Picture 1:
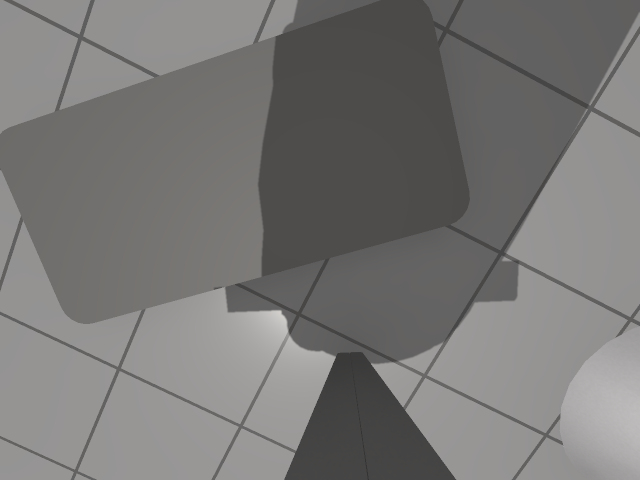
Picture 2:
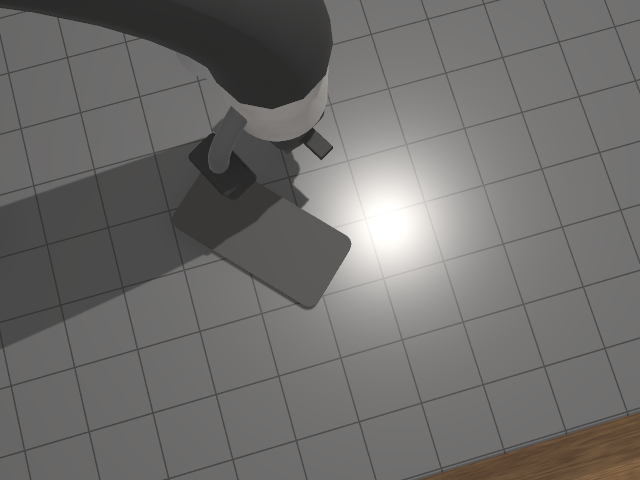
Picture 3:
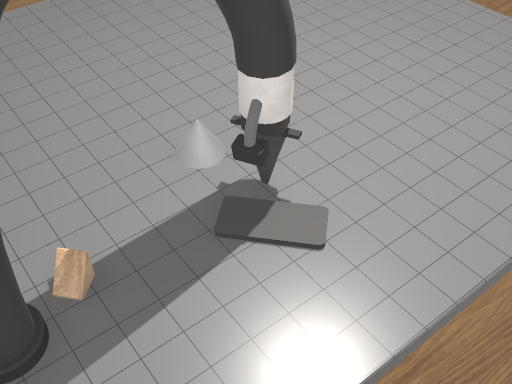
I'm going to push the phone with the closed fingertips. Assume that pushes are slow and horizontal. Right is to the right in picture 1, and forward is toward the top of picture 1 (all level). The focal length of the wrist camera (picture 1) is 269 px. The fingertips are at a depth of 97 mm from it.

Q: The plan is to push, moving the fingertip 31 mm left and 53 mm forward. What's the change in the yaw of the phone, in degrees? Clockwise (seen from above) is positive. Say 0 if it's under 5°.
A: 0
